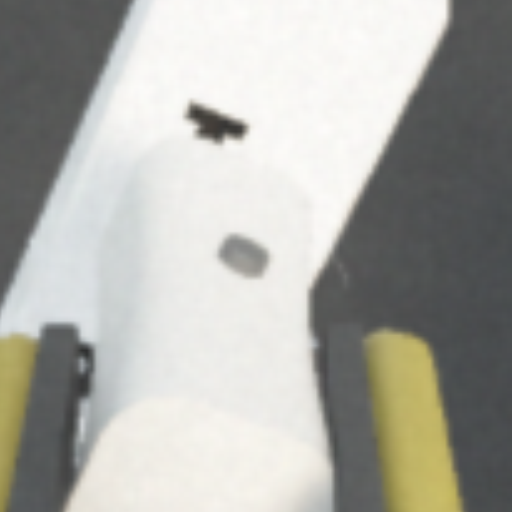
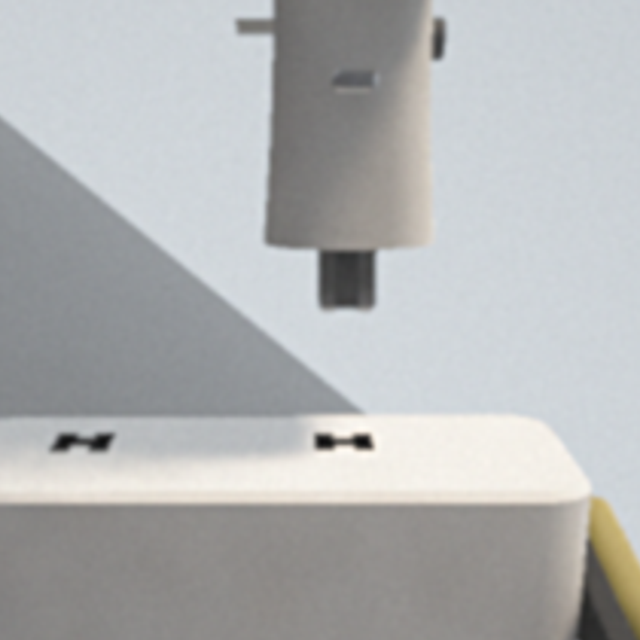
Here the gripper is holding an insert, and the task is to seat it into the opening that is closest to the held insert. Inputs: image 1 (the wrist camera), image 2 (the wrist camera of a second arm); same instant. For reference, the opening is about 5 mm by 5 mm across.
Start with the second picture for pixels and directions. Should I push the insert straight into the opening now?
Yes. It's lined up and straight, so slide it straight in.

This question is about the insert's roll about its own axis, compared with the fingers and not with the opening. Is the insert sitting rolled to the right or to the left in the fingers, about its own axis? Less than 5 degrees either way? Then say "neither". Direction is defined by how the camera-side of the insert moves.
Left
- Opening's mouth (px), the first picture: x=208, y=140
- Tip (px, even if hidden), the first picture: x=205, y=204
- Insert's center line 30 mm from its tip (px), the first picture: x=198, y=428
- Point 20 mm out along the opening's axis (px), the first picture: x=204, y=257
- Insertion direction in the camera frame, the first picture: [0.02, -0.46, 0.89]
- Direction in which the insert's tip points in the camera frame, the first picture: [0.02, -0.46, 0.89]
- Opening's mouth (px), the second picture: x=343, y=441
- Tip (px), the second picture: x=345, y=306
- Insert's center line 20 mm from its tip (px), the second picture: x=350, y=42
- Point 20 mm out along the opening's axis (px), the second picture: x=348, y=198
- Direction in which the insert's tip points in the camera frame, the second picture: [0.01, 0.94, 0.35]
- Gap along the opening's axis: 11.5 mm
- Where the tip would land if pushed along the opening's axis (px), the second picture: x=342, y=441
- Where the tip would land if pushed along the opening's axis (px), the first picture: x=207, y=140
